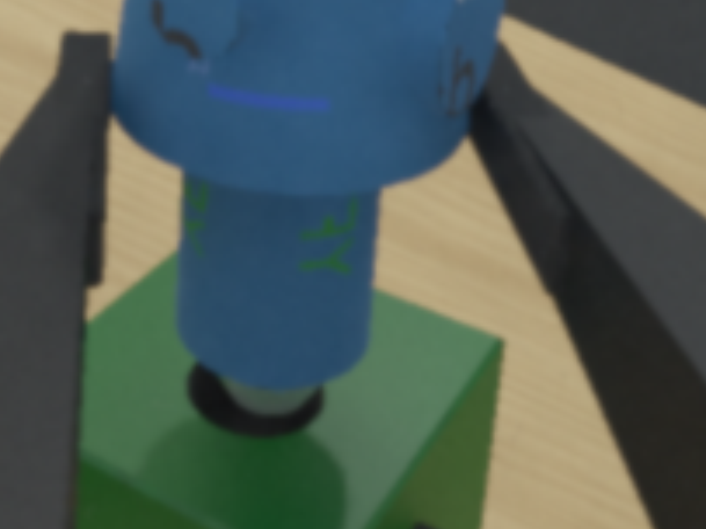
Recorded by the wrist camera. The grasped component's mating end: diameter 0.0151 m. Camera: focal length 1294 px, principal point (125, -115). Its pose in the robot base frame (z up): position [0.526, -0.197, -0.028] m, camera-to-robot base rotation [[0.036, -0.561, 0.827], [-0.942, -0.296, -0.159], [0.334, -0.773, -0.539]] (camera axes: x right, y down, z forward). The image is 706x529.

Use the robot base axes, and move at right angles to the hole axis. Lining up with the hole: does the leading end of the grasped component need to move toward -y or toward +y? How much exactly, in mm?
0.8 mm +y
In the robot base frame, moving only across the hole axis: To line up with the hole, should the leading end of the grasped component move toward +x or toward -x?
+x
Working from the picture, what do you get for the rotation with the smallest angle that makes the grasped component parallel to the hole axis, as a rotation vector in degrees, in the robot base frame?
[0, 0, 0]
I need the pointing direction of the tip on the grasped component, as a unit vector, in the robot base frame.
[-0.29, -0.31, -0.91]
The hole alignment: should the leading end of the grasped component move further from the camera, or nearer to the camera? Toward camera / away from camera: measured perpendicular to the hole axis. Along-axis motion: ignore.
Further
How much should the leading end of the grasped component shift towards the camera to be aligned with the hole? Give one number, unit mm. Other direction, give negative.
-2.8
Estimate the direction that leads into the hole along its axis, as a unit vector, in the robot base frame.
[-0.29, -0.31, -0.91]
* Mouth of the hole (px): (255, 389)
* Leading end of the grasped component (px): (267, 388)
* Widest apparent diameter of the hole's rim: 141 px
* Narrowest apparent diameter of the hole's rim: 92 px
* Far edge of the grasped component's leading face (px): (269, 364)
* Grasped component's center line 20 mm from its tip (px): (276, 239)
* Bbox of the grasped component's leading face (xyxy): [230, 364, 305, 414]
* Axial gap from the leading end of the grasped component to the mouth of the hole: 2.4 mm
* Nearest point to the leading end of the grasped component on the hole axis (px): (256, 372)
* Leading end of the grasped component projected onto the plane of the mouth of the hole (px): (266, 405)
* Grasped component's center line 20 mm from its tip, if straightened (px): (276, 239)
